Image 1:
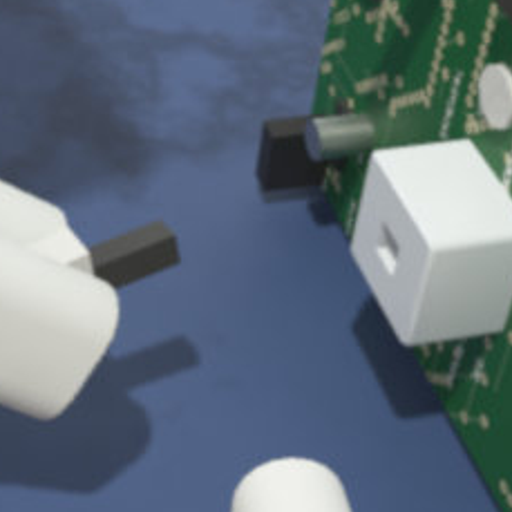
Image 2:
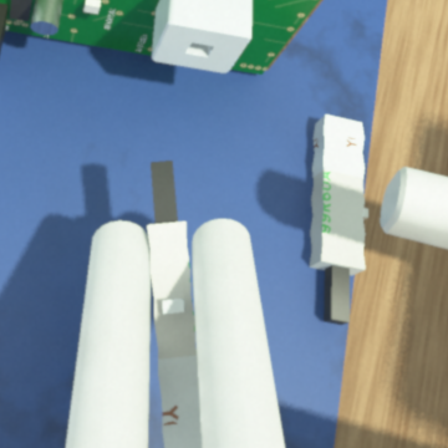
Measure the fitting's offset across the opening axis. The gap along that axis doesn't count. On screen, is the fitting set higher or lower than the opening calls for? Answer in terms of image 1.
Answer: higher

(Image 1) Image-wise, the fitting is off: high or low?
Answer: High

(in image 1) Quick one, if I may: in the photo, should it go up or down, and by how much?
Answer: Down, 4 mm

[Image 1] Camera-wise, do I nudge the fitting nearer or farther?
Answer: nearer

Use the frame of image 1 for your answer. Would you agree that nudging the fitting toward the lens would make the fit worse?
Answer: No

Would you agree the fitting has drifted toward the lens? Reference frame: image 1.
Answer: No

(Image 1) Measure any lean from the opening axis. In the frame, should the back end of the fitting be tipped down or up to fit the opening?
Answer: up

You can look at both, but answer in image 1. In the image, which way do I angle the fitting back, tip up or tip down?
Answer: Tip down
